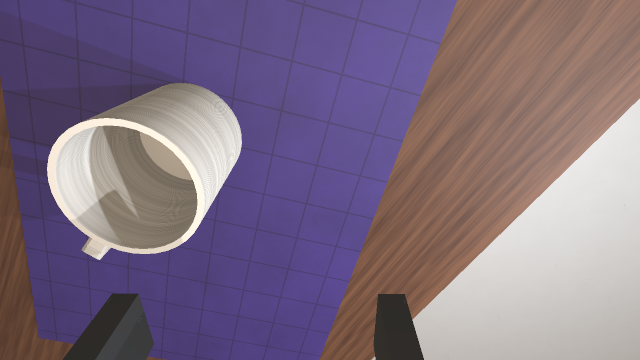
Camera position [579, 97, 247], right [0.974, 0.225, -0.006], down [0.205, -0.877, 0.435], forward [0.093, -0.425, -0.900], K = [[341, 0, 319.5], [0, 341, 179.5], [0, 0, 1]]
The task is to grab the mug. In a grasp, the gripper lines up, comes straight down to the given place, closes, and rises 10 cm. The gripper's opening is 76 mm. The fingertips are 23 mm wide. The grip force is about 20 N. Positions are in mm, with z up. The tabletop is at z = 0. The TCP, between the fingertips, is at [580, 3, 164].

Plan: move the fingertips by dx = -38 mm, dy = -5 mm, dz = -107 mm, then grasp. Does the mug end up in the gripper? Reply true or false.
true
